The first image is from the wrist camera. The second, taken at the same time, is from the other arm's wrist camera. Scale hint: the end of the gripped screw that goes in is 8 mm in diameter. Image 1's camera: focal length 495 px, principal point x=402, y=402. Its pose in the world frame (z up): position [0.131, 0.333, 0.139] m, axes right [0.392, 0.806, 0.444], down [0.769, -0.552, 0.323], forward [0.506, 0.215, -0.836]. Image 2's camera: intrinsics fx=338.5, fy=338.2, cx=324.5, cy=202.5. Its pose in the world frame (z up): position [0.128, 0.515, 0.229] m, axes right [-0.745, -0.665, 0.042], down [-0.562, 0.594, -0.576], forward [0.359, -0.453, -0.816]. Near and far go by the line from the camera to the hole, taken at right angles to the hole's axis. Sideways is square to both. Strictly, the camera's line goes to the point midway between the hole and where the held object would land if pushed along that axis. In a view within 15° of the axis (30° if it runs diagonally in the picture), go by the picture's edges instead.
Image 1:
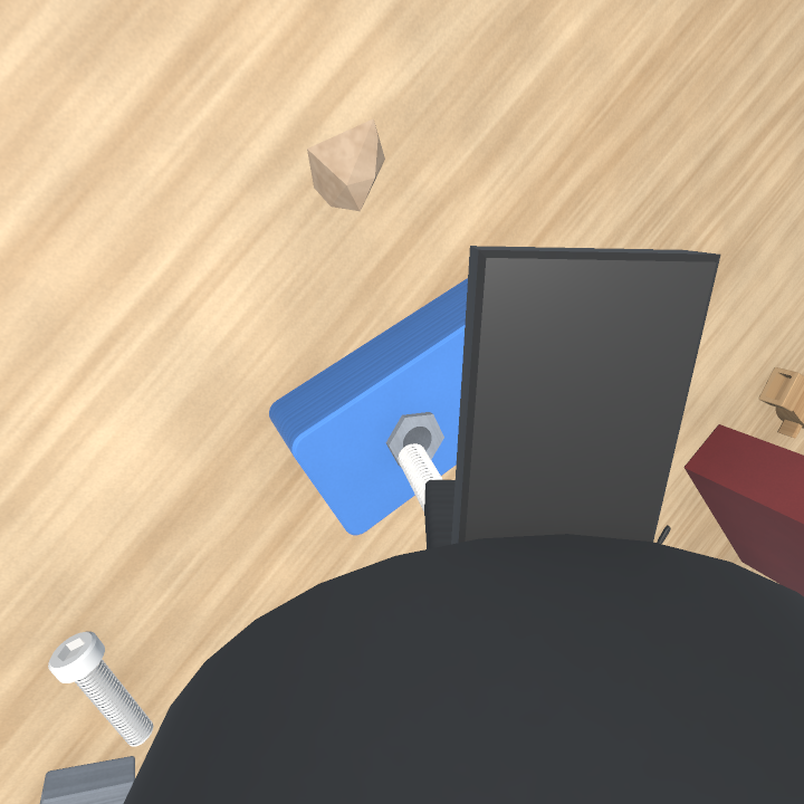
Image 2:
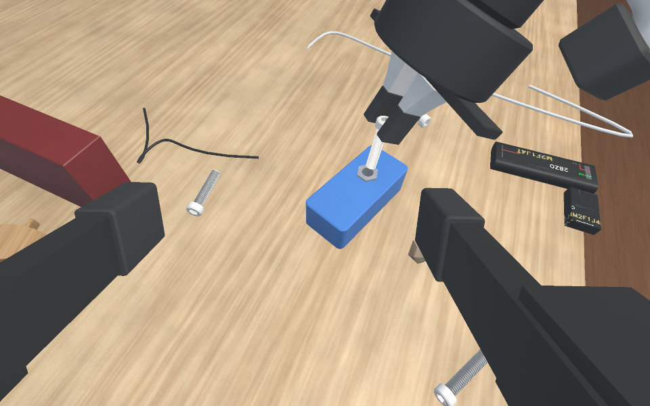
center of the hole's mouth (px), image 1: x=417, y=441
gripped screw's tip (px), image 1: x=411, y=455
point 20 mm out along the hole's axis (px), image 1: x=455, y=473
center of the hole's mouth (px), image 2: x=367, y=172
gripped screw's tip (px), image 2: x=370, y=166
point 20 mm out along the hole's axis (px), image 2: x=371, y=154
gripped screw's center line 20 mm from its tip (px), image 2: x=377, y=145
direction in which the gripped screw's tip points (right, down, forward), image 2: [-0.16, 0.70, 0.70]
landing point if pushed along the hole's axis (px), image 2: x=370, y=168
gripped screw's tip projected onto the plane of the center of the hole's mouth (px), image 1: x=406, y=451
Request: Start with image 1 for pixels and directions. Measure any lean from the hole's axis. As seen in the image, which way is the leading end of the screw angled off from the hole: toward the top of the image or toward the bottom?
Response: top
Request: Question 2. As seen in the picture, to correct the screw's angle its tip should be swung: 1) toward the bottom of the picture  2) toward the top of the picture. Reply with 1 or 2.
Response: 1
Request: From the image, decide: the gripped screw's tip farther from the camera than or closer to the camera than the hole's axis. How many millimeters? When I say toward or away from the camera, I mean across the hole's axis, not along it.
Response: 0.6 mm closer
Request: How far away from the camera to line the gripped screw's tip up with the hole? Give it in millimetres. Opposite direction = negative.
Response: 0.6
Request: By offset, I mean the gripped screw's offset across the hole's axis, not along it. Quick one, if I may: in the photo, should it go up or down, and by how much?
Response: Up, 4.0 mm
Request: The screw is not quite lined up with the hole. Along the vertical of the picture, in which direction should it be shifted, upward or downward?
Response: Upward
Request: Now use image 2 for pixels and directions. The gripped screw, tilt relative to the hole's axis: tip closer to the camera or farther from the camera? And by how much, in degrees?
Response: 11 deg closer
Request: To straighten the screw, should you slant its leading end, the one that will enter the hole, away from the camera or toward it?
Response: away
